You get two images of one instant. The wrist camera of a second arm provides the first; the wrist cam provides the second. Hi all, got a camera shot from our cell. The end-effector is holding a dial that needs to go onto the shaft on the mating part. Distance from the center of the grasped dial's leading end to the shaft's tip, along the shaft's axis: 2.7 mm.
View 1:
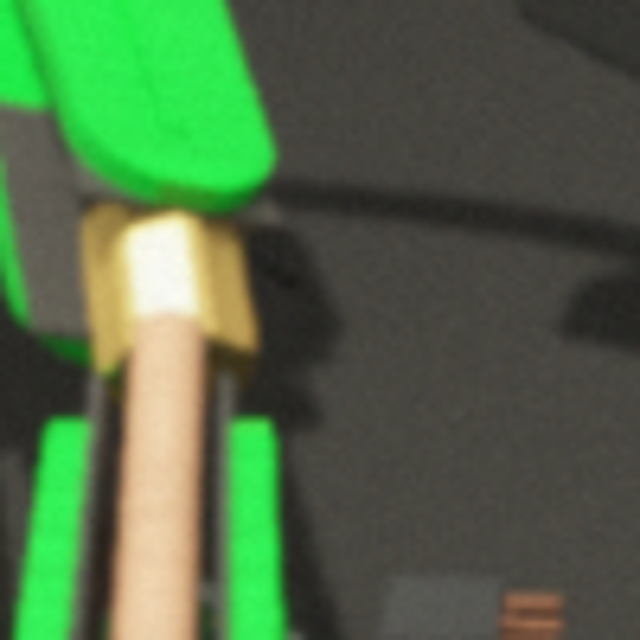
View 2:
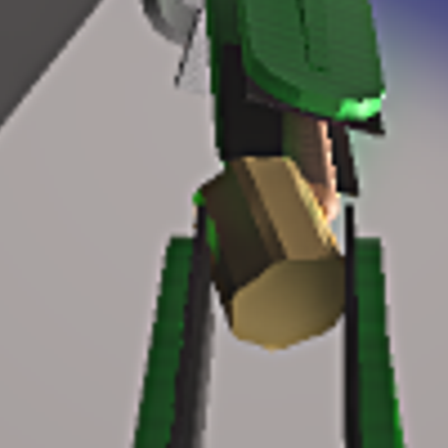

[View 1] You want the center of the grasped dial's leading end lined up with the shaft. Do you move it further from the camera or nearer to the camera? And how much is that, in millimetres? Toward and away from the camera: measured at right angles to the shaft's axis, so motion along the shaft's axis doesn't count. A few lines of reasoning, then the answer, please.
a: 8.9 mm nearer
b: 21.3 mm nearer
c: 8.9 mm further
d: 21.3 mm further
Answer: View 1: leading end at (179,376), shaft at (169,322)
View 2: leading end at (249,200), shaft at (315,212)
Let g be the gap along the axis, d the offset away from view 1's camera, and s the offset to the right in view 1
s ≈ 1.1 mm
In view 1 it looks -5.0 mm out along the axis: 0.65 g - 0.76 d = -5.0
In view 2 it looks -7.8 mm across the axis (right is positive): -0.92 d + 0.39 s = -7.8
Solving: g = 2.8 mm, d = 8.9 mm
Answer: a
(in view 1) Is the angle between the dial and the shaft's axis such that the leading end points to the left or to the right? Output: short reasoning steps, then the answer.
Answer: Leading end at (179,376)
10 mm back along its center line: (166,285)
If it were straight, that would be at (181,307)
The difference has a component of 15.7 px to the left
At about 10.26 px/mm, that's 15.7 / 10.26 = 1.5 mm
Its back end leans asin(1.5 / 10) = 9° that way, so its leading end points to the right
Answer: Right
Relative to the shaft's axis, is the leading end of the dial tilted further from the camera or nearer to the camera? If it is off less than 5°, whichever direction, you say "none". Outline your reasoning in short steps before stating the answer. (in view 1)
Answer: Leading end at (179,376)
10 mm back along its center line: (166,285)
If it were straight, that would be at (181,307)
The difference has a component of 25.1 px nearer to the camera
At about 7.88 px/mm, that's 25.1 / 7.88 = 3.2 mm
Its back end leans asin(3.2 / 10) = 19° that way, so its leading end points further from the camera
Answer: Further
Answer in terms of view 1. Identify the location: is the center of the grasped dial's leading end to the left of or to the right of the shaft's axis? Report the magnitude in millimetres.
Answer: Right, 1.1 mm
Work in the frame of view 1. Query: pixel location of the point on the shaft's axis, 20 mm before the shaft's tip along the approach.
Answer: (175,189)
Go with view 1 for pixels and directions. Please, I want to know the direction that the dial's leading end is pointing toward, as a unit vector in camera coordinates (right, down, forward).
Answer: [0.12, 0.84, -0.53]
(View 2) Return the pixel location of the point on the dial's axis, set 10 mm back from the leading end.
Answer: (273,257)
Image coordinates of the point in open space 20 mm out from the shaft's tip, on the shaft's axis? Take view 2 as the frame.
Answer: (327,304)
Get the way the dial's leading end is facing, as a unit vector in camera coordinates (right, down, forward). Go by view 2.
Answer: [-0.29, -0.60, 0.74]
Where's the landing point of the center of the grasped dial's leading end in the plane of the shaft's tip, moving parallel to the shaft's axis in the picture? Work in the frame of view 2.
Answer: (249,189)
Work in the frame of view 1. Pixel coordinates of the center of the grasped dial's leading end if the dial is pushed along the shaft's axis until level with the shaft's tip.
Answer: (178,395)
